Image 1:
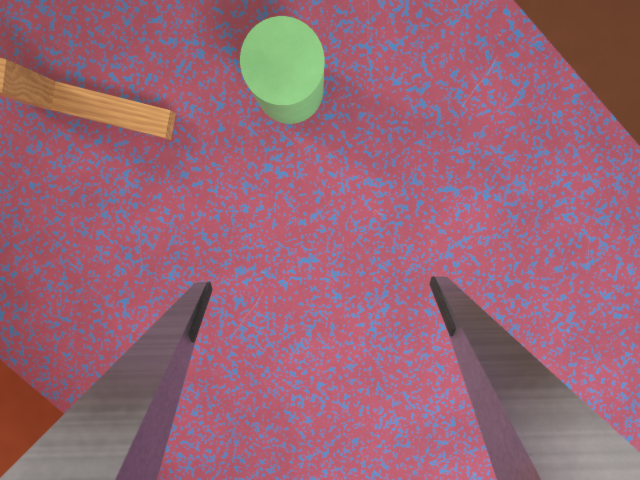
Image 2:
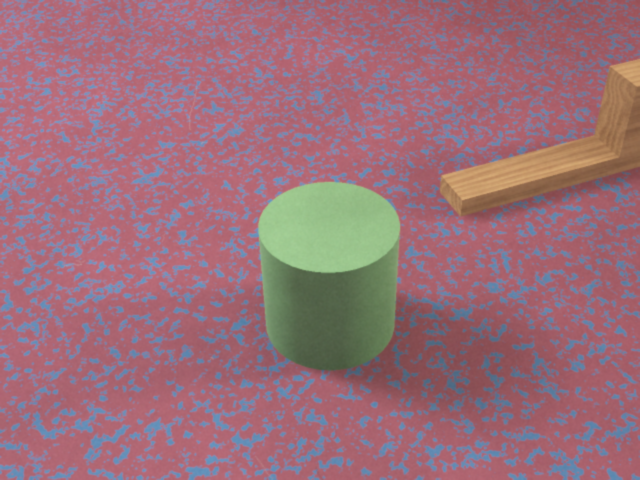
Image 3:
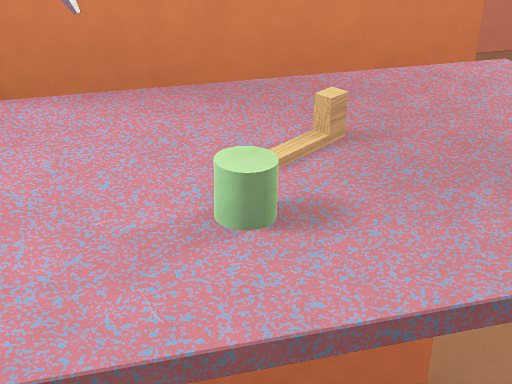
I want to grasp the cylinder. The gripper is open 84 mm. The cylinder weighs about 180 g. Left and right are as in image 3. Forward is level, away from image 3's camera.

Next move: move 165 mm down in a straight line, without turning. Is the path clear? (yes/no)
yes
